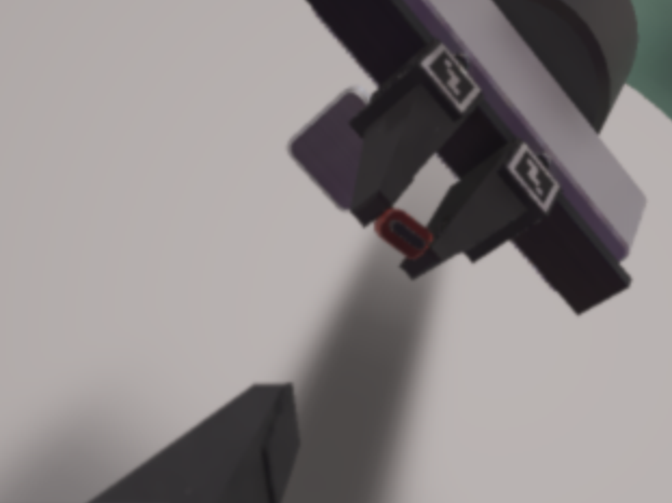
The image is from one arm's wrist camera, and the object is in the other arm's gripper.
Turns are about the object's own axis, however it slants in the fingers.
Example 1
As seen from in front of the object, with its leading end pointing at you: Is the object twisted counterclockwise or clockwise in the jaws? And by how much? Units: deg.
10° counterclockwise
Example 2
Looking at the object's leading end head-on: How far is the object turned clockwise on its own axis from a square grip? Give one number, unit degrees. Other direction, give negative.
-10
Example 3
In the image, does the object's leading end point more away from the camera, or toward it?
toward
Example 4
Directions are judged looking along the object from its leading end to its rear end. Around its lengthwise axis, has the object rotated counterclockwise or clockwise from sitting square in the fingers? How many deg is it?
10° counterclockwise
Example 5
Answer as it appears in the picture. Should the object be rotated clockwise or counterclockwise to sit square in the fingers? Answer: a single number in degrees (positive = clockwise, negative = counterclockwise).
10
